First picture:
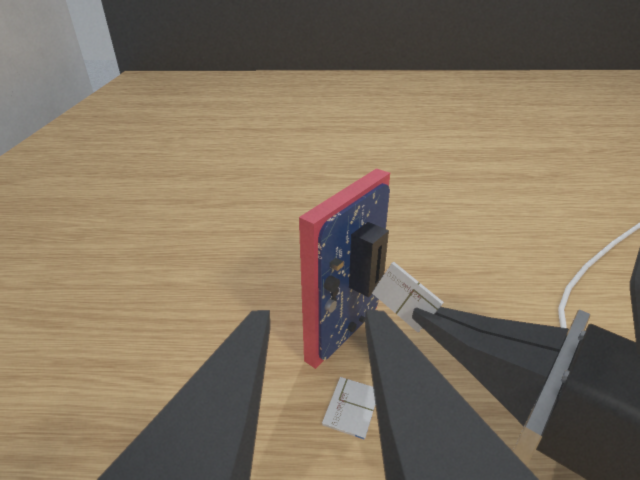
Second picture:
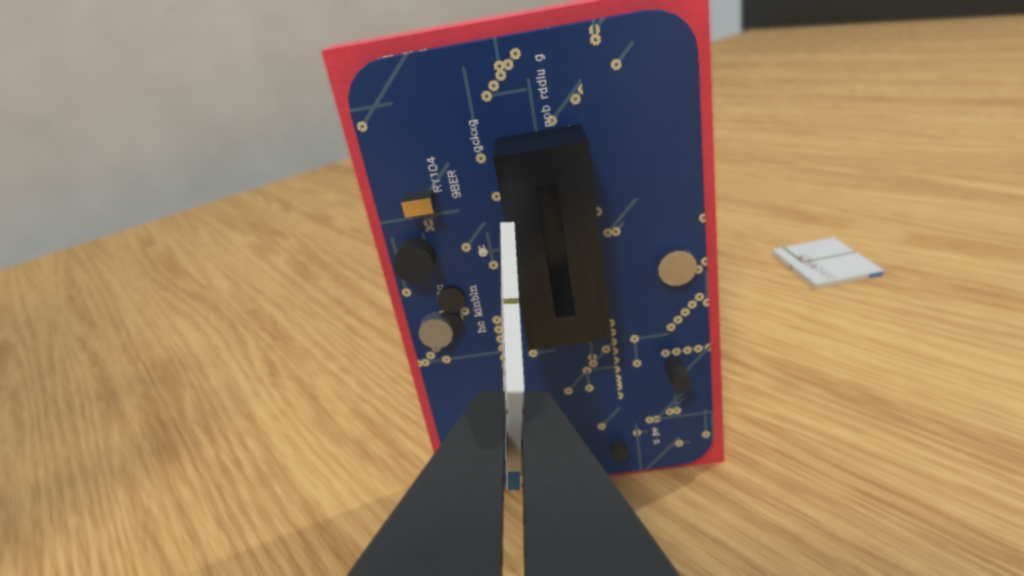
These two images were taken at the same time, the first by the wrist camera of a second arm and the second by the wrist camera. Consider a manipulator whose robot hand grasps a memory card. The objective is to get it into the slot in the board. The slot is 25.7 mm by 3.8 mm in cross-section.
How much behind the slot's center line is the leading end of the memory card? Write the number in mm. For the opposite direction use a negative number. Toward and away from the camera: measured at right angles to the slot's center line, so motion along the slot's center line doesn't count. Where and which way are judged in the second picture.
0
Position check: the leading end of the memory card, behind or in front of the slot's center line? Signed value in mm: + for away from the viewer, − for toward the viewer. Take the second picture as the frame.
0
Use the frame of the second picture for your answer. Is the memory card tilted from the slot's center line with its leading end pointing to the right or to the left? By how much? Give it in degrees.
1° left
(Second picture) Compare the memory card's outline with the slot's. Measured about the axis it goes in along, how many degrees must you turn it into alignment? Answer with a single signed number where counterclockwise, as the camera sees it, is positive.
+10 degrees
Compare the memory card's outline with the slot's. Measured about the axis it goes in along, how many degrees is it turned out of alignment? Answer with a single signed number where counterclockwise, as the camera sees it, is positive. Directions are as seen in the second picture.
-10 degrees
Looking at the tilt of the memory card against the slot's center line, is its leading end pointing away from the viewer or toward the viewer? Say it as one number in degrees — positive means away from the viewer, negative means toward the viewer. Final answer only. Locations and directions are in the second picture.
-19
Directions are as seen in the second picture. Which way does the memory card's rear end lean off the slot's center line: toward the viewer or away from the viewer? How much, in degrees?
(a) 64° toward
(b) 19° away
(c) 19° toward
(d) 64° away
b
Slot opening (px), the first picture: (378, 264)
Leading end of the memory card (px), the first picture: (382, 277)
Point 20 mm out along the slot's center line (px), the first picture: (410, 279)
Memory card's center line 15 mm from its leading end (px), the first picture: (404, 296)
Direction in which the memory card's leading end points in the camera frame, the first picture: [-0.72, -0.62, 0.31]
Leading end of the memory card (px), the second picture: (507, 277)
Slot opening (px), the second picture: (556, 253)
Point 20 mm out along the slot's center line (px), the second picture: (564, 306)
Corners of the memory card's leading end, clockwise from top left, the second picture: (500, 221), (514, 221), (513, 325), (501, 325)
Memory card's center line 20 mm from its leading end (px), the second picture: (511, 373)
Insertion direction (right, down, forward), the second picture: [0.00, -0.44, 0.90]
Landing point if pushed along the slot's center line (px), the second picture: (507, 258)
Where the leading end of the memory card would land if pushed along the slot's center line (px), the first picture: (369, 271)
